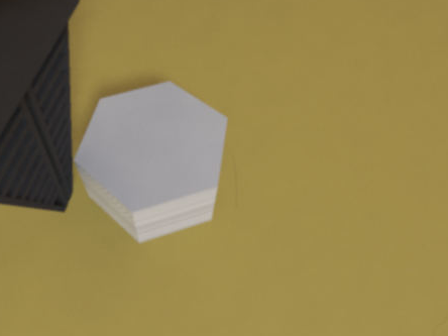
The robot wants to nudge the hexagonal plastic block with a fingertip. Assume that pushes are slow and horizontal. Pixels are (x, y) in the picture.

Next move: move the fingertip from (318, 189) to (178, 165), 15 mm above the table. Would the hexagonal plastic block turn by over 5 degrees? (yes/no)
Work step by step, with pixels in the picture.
In the picture, it goes mostly left.
The center of mass is at (155, 158).
The push's line passes through the center of mass.
Pushing left, through the center of mass, slides it with almost no turn.
Answer: no
